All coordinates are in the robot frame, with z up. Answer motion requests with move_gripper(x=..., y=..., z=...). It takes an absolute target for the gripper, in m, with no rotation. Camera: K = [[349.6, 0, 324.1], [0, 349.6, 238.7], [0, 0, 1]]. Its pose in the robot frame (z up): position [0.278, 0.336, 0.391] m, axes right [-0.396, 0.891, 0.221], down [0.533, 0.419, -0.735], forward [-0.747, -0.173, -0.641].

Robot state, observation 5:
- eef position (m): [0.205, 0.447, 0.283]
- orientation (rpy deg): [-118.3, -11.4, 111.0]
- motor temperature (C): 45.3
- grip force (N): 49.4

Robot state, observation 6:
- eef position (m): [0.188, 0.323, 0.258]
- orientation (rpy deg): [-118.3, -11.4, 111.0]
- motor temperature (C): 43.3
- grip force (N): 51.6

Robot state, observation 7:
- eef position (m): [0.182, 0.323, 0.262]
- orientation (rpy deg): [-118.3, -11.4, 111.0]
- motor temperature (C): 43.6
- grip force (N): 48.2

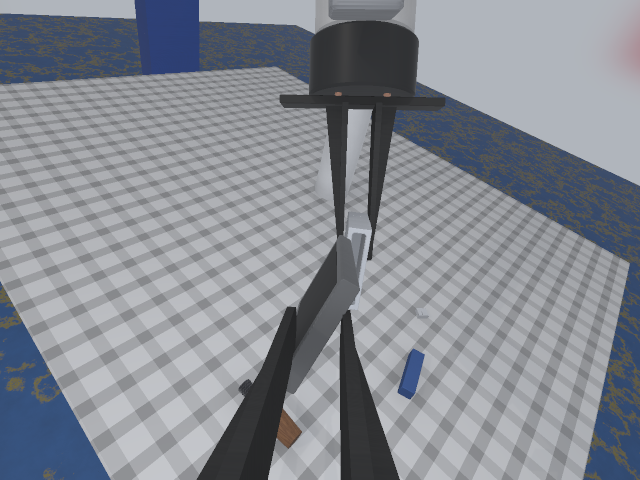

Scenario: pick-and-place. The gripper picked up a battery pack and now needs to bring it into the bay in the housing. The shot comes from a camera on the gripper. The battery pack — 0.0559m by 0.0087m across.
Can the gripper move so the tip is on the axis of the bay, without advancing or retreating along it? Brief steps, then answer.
Now at [0.182, 0.323, 0.262]
Move by [-0.005, 0.020, -0.002]
x: 0.182 - 0.005 = 0.177
y: 0.323 + 0.020 = 0.343
z: 0.262 - 0.002 = 0.260
Answer: move_gripper(x=0.177, y=0.343, z=0.260)

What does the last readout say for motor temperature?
43.6 C

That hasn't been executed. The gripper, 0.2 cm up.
move_gripper(x=0.182, y=0.323, z=0.264)
